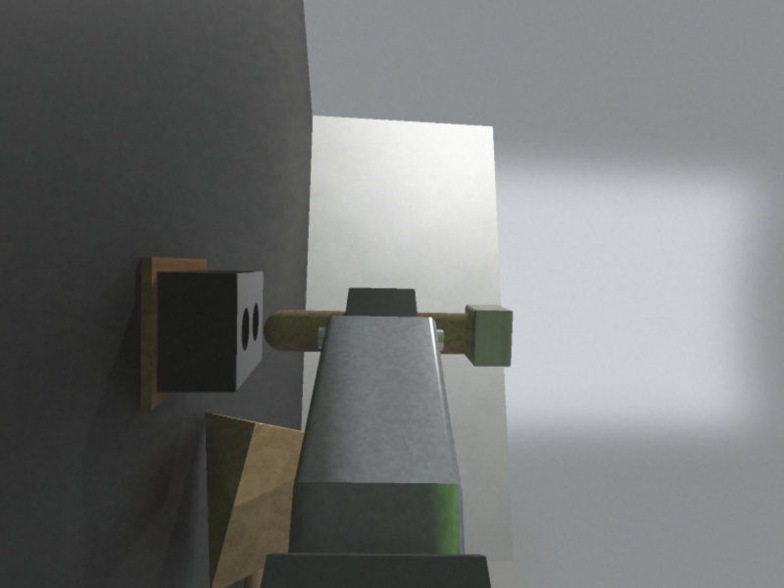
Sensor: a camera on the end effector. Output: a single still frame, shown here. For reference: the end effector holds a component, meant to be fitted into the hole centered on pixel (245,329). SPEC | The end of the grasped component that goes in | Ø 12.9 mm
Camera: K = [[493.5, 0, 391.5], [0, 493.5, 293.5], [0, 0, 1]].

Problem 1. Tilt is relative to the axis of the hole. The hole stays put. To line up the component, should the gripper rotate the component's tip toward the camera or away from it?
Rotate the tip 5.2° toward the camera.
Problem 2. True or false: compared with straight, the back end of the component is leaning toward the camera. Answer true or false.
true
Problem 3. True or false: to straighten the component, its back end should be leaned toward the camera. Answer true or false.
false
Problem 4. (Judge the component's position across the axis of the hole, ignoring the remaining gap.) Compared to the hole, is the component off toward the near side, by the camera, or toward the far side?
Toward the near side, 15.0 mm.
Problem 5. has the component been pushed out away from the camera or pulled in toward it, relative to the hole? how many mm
pulled in toward the camera, 15.0 mm
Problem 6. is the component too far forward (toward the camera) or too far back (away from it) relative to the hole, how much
too far forward, 15.0 mm
